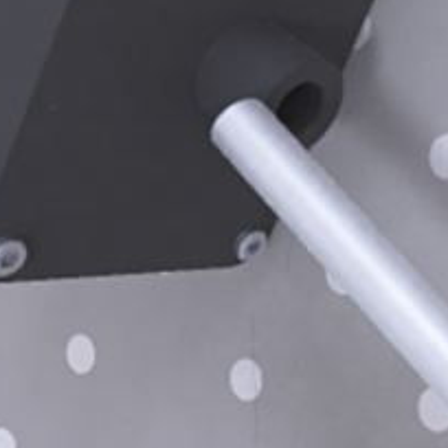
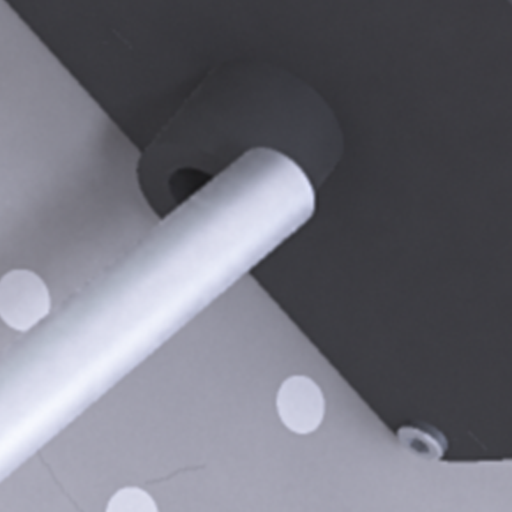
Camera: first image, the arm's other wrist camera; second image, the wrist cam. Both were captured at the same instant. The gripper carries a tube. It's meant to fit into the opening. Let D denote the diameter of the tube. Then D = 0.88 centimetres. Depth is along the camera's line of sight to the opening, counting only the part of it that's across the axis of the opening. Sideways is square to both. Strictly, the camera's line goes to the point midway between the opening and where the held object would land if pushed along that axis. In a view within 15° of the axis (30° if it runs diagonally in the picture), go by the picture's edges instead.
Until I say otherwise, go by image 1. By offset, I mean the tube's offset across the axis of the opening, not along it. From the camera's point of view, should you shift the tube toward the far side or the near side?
The far side
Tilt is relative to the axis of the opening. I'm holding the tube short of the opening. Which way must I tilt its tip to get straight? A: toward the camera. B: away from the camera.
B
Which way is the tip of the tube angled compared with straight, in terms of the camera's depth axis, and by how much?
Toward the camera, 4°
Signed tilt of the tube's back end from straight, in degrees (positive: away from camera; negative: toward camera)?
+4°
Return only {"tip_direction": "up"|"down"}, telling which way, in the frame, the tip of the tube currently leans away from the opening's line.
{"tip_direction": "up"}
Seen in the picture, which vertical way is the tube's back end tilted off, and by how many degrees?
Down, 10°
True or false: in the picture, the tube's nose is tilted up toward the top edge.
True
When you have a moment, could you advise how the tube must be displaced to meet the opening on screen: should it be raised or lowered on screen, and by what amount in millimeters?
Raised, 6.9 mm
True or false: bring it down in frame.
False
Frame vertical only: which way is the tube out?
Toward the bottom
